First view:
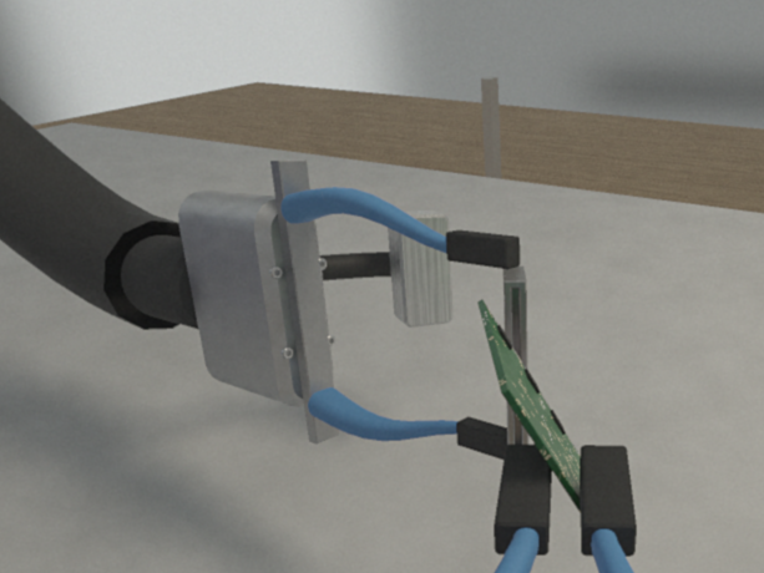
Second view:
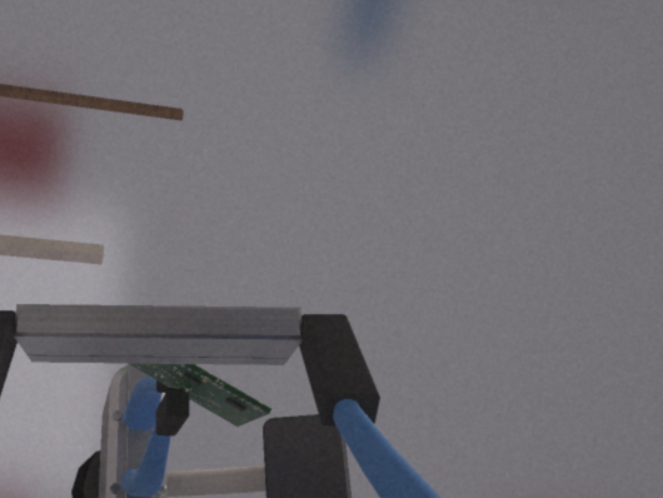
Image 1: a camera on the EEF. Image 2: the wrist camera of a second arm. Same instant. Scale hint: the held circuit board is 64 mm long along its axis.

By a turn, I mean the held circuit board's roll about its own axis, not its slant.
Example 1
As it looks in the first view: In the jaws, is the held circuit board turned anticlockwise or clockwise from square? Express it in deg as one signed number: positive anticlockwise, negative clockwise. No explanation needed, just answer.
29

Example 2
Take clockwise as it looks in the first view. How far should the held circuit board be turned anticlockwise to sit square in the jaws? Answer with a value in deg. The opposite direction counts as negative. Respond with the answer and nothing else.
-29
